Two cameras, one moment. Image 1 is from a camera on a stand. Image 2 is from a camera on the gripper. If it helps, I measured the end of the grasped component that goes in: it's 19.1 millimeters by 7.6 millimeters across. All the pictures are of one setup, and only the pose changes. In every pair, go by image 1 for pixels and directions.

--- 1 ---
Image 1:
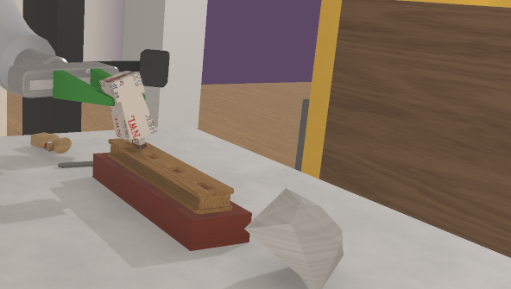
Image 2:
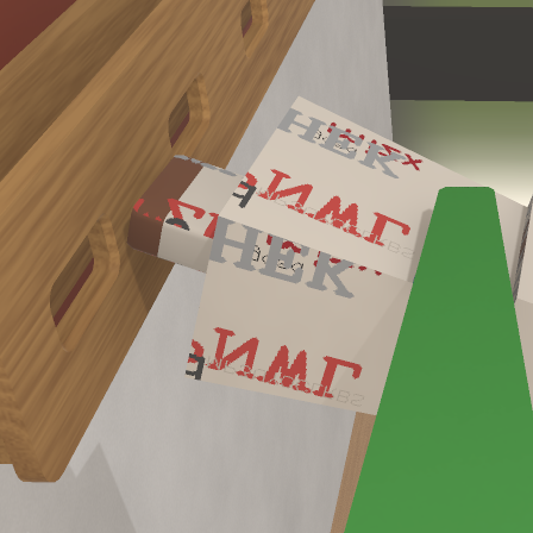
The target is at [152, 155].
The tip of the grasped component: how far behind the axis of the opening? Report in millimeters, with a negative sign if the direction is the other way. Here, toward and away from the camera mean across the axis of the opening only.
24
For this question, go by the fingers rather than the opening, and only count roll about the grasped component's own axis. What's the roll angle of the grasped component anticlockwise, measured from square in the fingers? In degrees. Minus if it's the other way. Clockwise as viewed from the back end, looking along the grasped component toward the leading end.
-12
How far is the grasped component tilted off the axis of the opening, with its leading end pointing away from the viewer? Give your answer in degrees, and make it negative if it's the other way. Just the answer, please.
5
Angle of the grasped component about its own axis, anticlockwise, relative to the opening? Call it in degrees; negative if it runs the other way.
0
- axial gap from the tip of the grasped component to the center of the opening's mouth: 2 mm

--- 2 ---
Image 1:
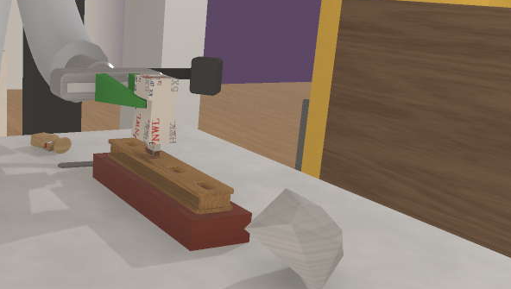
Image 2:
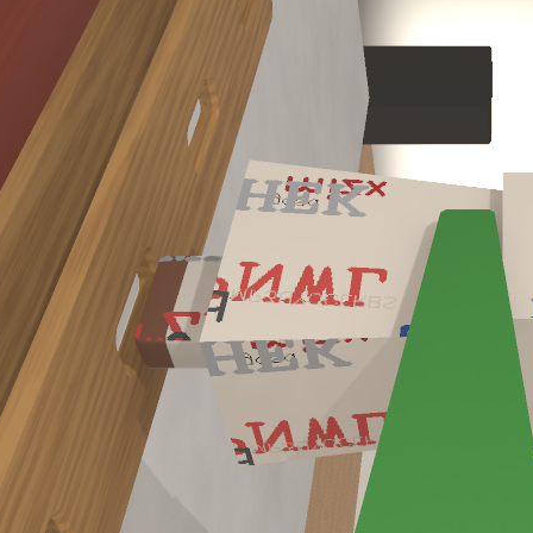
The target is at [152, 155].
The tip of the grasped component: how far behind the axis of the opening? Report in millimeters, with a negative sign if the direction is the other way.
0
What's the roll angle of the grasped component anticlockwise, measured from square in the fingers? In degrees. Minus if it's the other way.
0
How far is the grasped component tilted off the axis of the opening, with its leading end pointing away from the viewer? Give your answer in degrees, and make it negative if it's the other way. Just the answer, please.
0
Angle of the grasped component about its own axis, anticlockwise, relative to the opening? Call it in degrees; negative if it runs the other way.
0
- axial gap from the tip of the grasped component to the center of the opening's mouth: 2 mm
